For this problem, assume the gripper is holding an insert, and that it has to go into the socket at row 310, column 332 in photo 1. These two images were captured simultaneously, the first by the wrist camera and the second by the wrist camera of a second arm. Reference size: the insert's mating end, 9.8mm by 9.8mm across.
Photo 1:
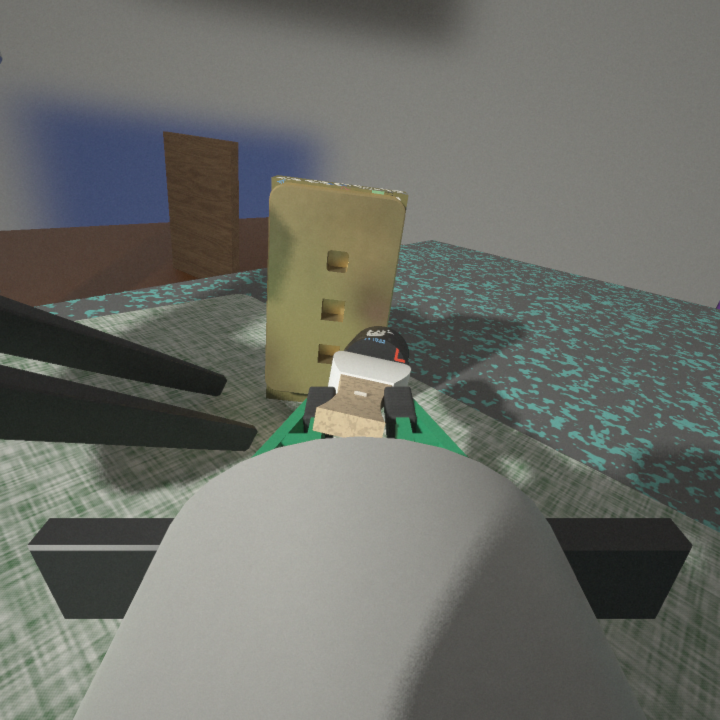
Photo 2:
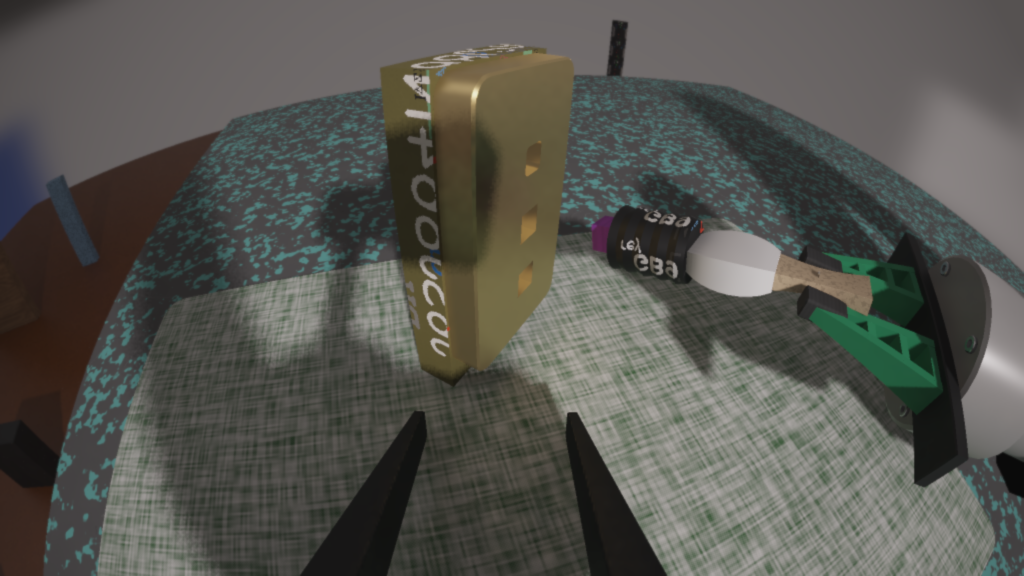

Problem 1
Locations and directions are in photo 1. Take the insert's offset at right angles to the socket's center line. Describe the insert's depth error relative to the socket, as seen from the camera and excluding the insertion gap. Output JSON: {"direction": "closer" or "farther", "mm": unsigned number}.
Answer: {"direction": "farther", "mm": 11}
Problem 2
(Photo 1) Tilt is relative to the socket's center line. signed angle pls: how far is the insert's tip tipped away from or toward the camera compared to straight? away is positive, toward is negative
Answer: +15°
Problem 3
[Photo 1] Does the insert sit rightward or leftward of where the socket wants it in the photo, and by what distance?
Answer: Rightward, 22 mm
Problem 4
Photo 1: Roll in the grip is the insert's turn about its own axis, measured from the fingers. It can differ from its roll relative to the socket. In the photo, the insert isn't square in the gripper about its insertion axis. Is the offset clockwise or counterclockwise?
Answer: Clockwise
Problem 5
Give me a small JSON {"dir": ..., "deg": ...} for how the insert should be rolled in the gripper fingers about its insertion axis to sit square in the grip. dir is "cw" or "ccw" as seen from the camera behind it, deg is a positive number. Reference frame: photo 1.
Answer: {"dir": "ccw", "deg": 11}
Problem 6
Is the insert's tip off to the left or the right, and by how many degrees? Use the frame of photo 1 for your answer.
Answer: The right, 7°
